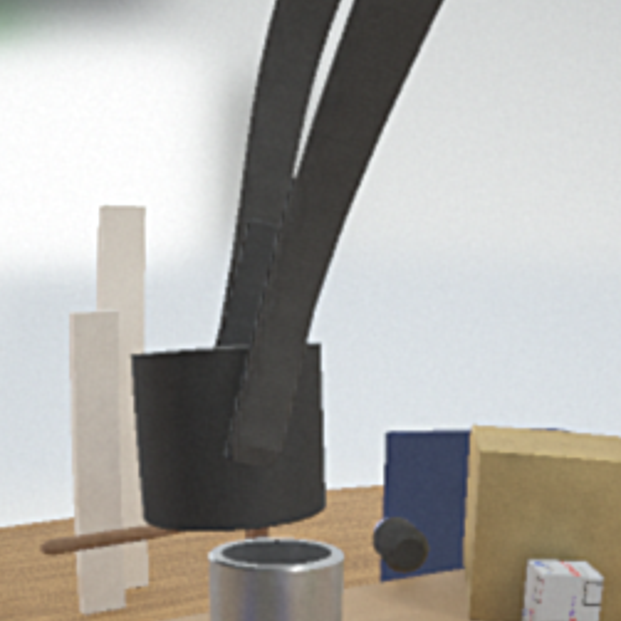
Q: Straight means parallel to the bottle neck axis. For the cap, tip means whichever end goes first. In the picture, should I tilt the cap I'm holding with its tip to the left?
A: Yes
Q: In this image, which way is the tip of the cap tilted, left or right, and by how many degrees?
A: Right, 3 degrees
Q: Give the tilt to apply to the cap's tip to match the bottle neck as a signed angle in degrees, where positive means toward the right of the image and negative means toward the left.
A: -3°
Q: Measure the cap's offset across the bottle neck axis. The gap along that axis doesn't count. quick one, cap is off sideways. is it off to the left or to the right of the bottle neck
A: to the left
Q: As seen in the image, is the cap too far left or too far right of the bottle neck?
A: Too far left
